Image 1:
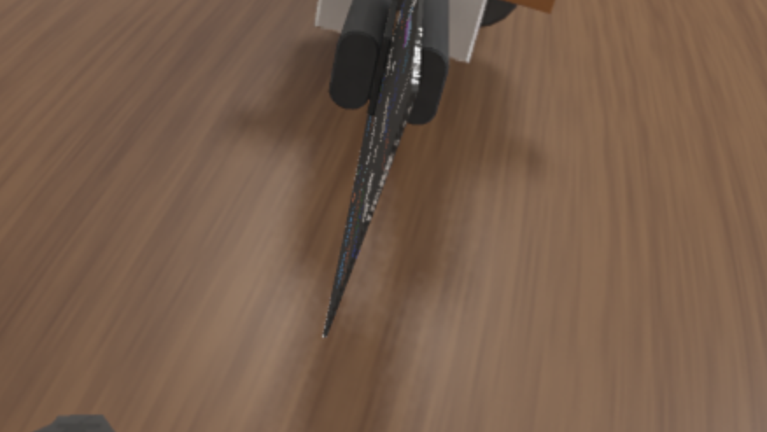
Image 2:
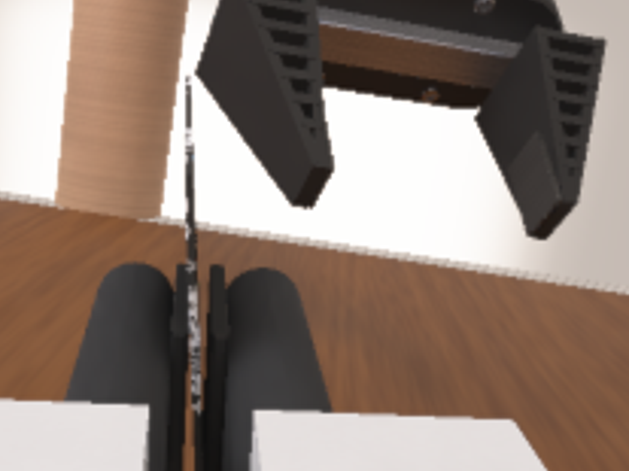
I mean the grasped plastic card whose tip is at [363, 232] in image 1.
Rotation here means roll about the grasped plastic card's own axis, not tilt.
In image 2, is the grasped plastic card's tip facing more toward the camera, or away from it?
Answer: away
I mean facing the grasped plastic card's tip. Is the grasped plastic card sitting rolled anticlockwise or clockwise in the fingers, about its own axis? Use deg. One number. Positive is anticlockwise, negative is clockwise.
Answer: -4.2
